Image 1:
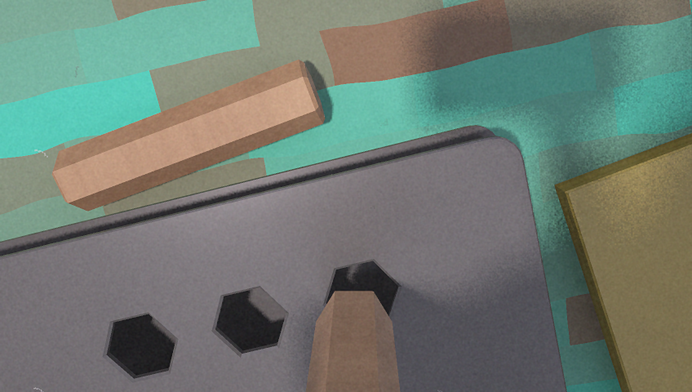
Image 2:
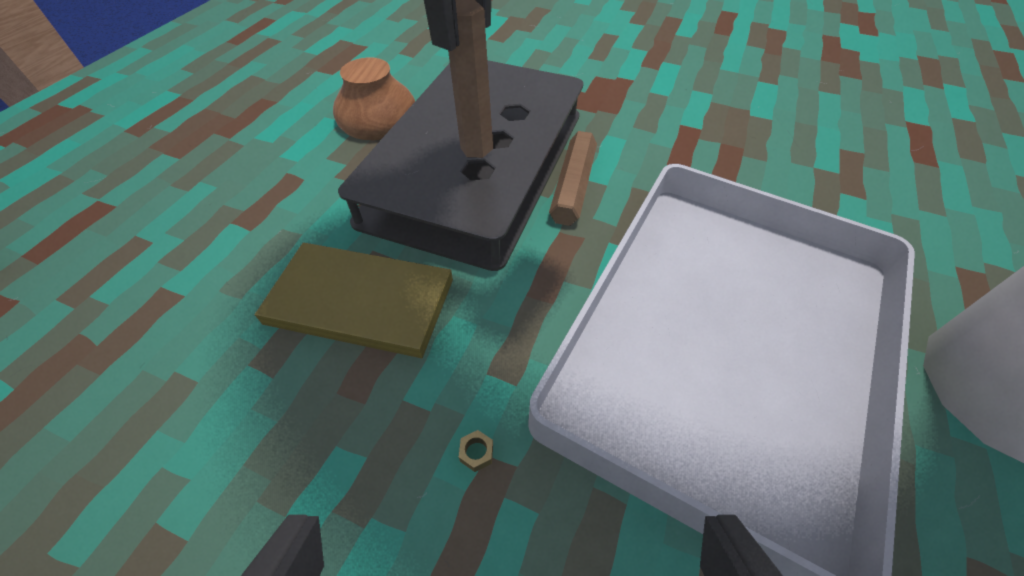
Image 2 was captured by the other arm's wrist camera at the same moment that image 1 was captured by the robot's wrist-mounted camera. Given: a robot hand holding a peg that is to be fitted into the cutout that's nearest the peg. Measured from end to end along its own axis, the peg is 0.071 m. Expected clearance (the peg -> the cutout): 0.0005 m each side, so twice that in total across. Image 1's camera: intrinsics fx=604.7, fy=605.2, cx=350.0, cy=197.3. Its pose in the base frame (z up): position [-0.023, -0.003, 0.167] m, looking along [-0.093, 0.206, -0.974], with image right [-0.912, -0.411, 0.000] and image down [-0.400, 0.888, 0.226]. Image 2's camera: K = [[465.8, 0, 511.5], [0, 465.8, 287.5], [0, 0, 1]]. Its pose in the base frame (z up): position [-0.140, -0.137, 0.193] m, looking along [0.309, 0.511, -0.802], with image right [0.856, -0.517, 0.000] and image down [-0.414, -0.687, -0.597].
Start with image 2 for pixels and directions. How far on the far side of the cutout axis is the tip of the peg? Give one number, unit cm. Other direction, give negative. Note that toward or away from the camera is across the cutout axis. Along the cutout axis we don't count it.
+0.26
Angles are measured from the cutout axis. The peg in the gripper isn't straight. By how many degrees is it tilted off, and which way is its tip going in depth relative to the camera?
2°, tip toward the camera
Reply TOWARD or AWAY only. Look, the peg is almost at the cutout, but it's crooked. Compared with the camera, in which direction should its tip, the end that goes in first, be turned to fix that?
AWAY
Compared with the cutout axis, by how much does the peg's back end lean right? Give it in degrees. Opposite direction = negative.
-1
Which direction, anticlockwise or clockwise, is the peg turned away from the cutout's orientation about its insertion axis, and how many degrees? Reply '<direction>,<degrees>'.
clockwise,14
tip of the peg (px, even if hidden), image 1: (354, 319)
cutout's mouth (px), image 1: (362, 296)
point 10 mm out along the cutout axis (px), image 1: (363, 312)
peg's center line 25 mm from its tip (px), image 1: (353, 378)
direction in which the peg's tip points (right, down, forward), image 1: [0.01, -0.26, 0.96]
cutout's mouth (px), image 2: (477, 169)
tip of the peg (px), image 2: (477, 150)
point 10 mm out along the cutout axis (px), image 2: (476, 154)
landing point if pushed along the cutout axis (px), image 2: (478, 166)
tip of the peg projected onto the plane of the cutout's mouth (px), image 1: (353, 301)
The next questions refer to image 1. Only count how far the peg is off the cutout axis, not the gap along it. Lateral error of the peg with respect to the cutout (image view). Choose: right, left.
Left
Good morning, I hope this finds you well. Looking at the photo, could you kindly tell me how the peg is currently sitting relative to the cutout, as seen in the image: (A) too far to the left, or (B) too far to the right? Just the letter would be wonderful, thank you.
A
